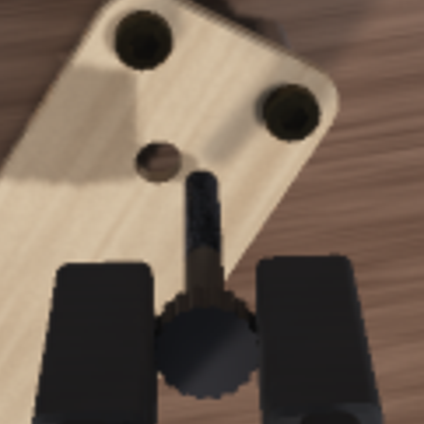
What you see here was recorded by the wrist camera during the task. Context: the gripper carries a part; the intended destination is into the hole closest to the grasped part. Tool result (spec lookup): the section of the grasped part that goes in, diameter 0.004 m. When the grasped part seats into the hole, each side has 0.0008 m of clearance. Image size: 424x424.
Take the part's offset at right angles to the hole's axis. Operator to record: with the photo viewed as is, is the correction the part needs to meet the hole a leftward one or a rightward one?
Leftward

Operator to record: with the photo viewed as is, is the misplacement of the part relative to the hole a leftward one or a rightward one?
Rightward

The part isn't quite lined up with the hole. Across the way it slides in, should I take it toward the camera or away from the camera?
toward

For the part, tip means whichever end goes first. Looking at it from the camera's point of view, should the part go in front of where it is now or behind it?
front

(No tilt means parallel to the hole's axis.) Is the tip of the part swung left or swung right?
It's swung right.

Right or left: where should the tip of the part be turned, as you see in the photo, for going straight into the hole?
left

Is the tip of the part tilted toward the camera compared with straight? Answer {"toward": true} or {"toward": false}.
{"toward": false}
